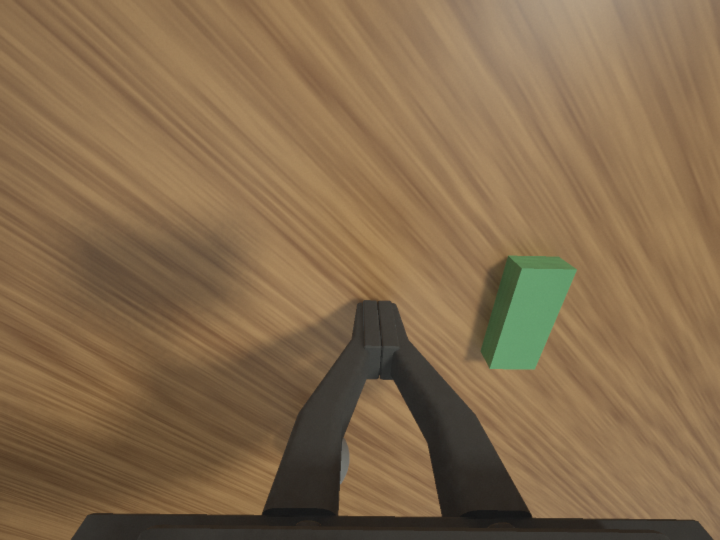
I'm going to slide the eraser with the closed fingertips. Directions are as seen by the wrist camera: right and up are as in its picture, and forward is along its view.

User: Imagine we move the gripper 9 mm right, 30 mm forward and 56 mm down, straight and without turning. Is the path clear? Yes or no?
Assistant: Yes
